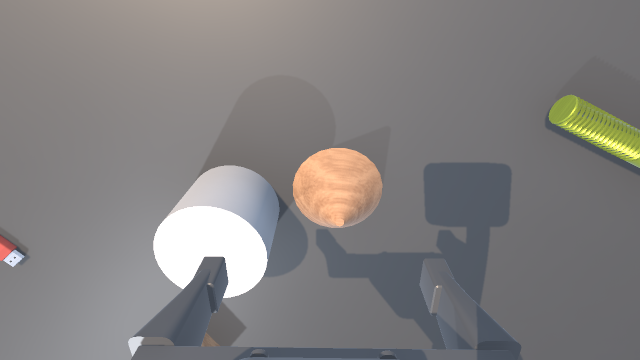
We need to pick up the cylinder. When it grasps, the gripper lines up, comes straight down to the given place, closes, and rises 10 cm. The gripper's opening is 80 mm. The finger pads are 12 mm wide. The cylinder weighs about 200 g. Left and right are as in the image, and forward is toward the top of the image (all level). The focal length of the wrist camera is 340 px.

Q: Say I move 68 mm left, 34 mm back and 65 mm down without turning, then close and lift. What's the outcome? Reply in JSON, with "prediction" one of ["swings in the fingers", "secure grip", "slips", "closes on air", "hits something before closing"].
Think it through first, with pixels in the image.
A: Open fingertips: (153, 243) and (280, 244)
Their height above the table: 51 mm
Way in: clear.
The fingers overlap it by 9 mm from their tips.
Width at the pads: 68 mm
Once gripped, the pads press on it head-on.
Weight: about 200 g
Center of mass: (224, 228), 2 mm horizontally from the middle of where it's gripped
The pads can hold that.
Answer: {"prediction": "secure grip"}

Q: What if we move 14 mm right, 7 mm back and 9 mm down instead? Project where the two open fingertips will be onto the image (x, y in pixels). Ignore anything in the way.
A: (264, 270) and (444, 271)

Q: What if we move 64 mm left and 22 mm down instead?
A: (104, 238) and (273, 240)

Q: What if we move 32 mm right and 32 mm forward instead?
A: (303, 201) and (519, 203)

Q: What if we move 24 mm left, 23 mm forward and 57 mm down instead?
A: (206, 164) and (354, 165)

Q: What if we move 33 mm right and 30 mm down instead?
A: (309, 230) and (472, 231)

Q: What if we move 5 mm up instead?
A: (224, 277) and (424, 279)

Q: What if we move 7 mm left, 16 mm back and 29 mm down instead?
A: (232, 257) and (389, 258)
